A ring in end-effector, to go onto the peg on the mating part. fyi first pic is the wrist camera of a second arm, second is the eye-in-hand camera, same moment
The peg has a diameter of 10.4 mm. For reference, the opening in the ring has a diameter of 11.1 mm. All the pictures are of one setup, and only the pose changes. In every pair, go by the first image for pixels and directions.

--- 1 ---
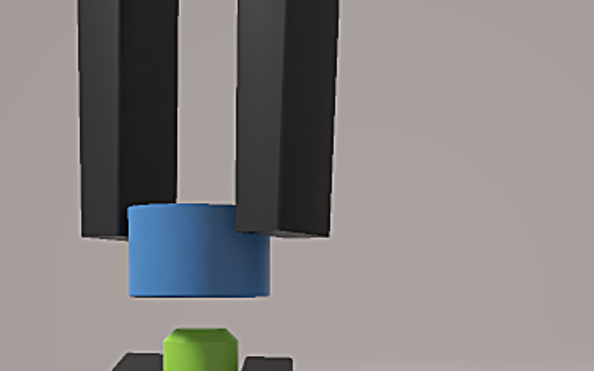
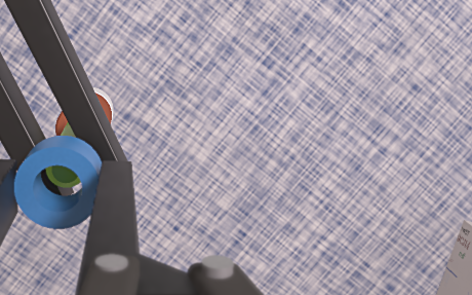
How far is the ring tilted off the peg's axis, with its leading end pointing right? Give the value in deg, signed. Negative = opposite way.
0
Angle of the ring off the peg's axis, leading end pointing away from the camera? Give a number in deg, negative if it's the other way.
0
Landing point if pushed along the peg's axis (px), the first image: [200, 328]

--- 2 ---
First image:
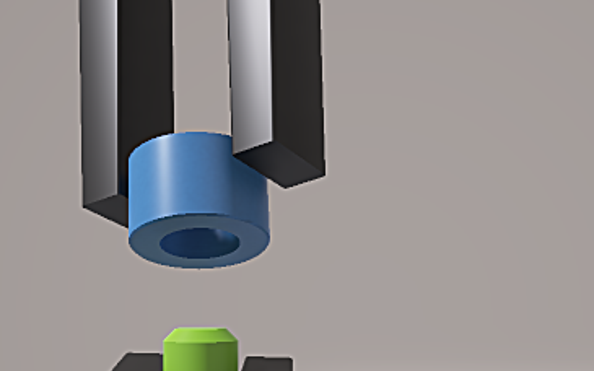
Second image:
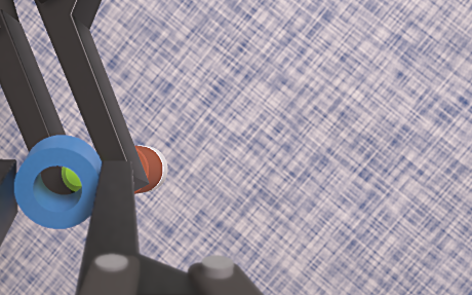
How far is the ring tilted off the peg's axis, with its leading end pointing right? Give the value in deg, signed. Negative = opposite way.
1
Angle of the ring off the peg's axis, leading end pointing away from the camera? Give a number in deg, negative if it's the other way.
-20
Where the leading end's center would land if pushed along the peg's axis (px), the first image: [200, 328]

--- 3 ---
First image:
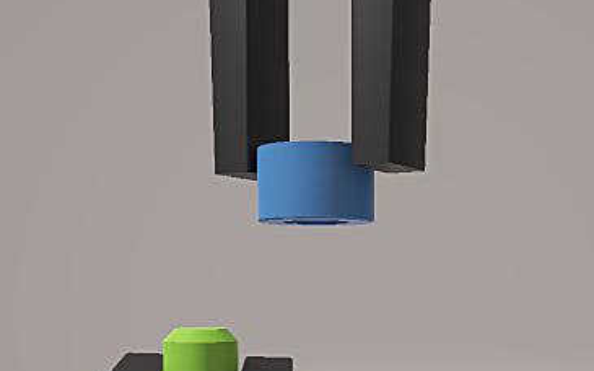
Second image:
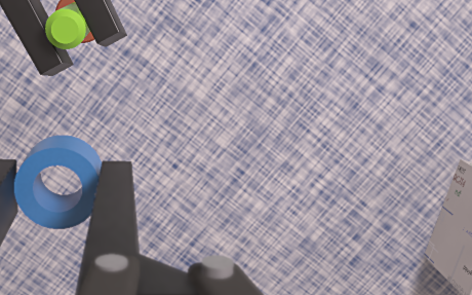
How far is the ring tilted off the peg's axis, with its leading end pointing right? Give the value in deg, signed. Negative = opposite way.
0
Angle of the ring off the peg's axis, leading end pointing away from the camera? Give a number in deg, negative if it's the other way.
0
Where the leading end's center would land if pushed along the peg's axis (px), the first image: [316, 322]

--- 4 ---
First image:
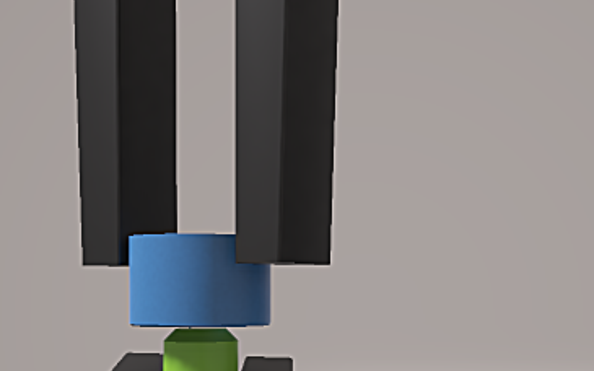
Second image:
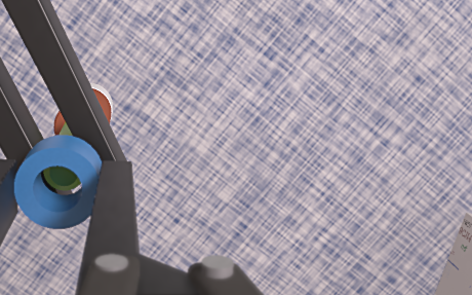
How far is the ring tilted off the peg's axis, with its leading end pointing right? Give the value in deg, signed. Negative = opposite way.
0
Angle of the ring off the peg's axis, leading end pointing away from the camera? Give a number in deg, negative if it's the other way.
0
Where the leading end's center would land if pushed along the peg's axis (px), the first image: [201, 328]

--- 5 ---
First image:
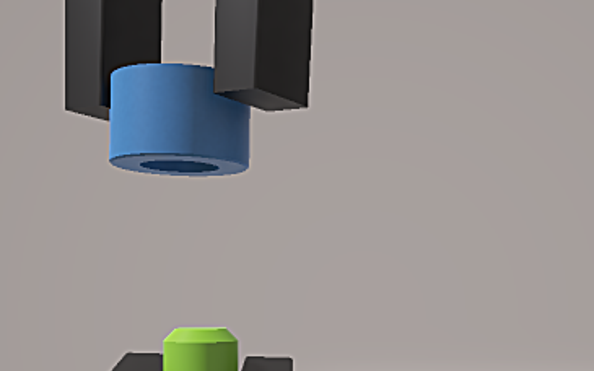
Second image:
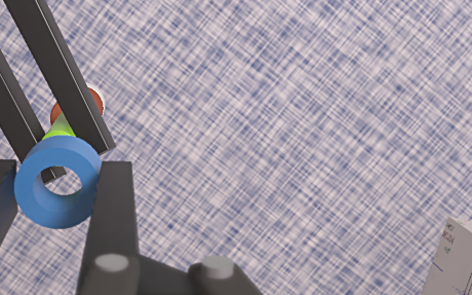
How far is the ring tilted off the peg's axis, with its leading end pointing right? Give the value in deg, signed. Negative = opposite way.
-1
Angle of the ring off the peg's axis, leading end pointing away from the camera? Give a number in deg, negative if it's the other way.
-2
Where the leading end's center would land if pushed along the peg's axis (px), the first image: [180, 327]
